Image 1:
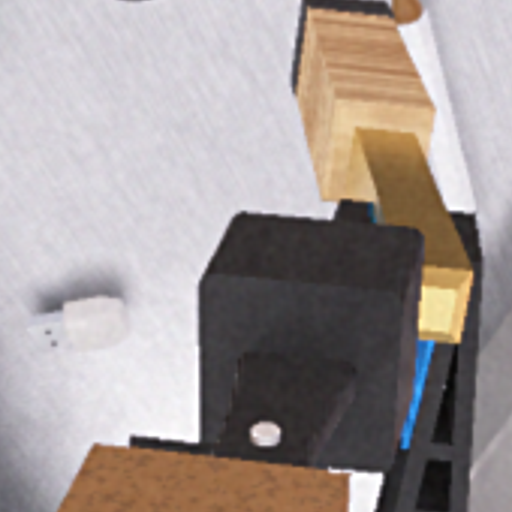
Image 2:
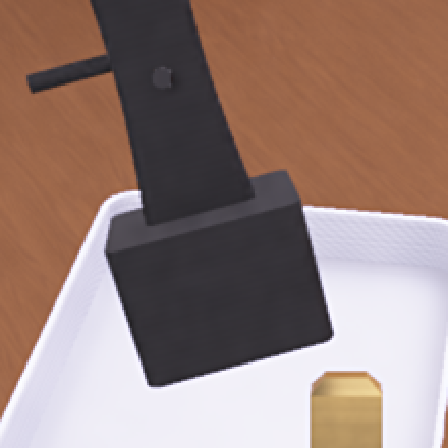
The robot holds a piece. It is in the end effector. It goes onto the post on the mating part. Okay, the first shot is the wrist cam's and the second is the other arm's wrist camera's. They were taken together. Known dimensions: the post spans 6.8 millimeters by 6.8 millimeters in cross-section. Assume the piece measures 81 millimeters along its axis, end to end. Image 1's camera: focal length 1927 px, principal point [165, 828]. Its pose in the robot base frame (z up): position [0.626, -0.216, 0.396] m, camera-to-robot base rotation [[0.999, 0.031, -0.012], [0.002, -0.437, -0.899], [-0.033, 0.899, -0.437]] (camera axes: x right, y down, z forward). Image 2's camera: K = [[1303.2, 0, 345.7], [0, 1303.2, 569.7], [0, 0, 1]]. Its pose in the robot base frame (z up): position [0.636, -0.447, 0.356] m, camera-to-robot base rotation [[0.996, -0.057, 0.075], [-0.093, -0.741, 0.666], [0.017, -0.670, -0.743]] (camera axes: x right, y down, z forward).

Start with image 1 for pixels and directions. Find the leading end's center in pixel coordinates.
[324, 309]
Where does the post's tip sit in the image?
[431, 309]
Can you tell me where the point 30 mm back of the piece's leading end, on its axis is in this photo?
[252, 487]
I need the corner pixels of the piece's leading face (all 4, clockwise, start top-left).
[230, 208], [427, 226], [413, 405], [229, 385]
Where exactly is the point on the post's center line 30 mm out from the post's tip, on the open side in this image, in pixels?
[477, 440]
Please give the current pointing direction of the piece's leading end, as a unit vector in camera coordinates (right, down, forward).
[0.24, -0.65, 0.72]
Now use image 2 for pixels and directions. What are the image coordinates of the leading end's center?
[237, 339]
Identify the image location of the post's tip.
[346, 374]
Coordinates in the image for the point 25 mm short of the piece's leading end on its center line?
[157, 60]
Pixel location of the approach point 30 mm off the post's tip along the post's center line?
[346, 28]
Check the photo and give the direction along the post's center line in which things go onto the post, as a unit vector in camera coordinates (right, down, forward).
[0.00, 0.95, 0.31]
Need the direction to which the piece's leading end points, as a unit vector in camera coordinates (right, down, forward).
[0.23, 0.86, 0.45]
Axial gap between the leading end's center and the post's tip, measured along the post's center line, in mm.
3.2 mm
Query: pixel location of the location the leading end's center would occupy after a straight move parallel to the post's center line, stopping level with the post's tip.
[238, 374]
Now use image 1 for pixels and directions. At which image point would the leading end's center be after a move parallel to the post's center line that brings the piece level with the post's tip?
[321, 297]
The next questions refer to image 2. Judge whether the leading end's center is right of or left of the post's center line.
Left
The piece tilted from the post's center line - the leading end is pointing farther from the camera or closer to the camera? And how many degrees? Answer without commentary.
Farther, 9°
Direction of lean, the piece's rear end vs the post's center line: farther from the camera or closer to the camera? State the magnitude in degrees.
Closer, 9°
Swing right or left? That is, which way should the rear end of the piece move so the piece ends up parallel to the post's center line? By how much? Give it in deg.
Right, 14°
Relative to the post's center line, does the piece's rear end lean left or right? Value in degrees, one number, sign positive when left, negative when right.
14
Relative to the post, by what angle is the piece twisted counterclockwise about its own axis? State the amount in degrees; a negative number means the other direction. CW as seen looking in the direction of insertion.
6
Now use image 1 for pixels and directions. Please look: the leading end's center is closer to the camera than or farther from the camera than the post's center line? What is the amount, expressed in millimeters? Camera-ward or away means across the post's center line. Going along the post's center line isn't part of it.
Closer, 4.3 mm
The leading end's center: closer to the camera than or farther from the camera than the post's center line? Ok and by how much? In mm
Closer, 4.3 mm
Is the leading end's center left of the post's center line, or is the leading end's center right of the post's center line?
Left
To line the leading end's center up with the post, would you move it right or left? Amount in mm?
Right, 9.1 mm
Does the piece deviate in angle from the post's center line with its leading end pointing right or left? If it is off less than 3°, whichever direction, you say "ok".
Right
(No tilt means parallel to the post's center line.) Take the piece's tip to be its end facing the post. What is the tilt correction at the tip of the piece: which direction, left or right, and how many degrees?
Left, 16°
